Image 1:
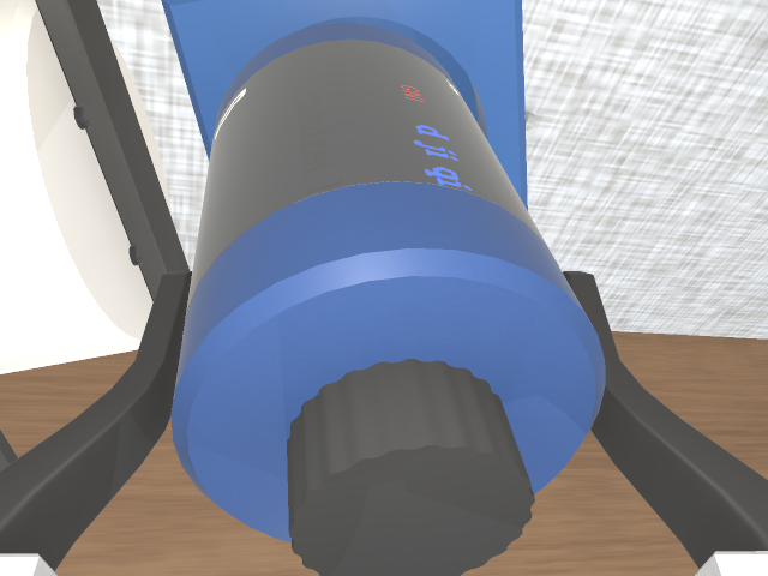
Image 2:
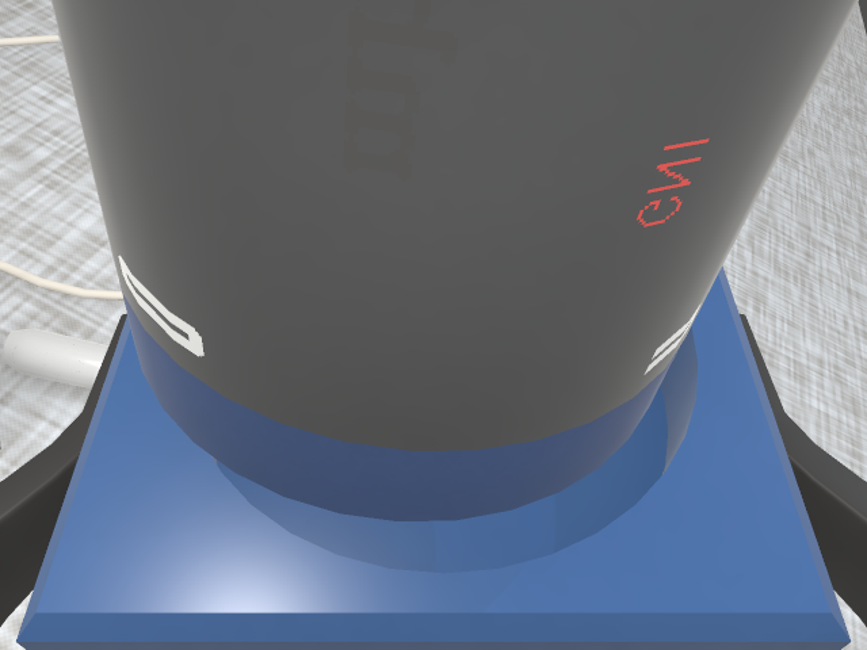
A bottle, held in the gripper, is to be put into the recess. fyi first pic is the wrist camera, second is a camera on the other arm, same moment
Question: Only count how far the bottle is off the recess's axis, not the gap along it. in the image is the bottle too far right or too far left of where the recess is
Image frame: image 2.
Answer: too far left

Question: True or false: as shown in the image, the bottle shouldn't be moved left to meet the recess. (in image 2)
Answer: True

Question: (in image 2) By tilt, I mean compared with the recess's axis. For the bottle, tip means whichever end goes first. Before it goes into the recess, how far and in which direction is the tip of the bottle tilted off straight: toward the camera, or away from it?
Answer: 5° toward the camera

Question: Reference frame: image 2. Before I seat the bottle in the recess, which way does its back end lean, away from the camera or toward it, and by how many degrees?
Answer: Away from the camera, by 5 degrees.

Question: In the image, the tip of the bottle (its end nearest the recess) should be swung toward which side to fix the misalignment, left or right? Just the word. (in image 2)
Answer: right

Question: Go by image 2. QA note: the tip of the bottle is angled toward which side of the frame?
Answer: Left

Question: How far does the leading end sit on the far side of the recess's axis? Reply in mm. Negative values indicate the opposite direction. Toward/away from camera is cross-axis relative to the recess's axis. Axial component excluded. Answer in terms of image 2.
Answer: -2.8

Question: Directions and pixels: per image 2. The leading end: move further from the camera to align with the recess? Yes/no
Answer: yes

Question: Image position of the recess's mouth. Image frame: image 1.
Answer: (359, 152)

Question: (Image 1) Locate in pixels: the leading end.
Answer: (343, 149)

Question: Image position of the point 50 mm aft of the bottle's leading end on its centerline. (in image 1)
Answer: (370, 294)

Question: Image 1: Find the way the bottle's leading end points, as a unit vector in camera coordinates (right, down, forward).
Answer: [-0.13, -0.61, 0.78]

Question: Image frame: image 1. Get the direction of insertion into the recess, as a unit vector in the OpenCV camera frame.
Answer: [-0.03, -0.53, 0.85]

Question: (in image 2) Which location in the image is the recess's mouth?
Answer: (441, 328)

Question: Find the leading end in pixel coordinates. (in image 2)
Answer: (404, 304)

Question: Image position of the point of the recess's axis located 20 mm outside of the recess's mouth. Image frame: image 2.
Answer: (443, 196)

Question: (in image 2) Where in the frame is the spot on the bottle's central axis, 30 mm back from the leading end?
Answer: (438, 30)

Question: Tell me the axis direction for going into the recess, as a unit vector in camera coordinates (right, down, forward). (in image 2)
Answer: [0.00, 0.64, 0.77]

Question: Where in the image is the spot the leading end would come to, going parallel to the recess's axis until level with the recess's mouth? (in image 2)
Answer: (406, 348)

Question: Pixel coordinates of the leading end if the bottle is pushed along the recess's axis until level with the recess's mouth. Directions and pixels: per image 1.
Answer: (343, 137)
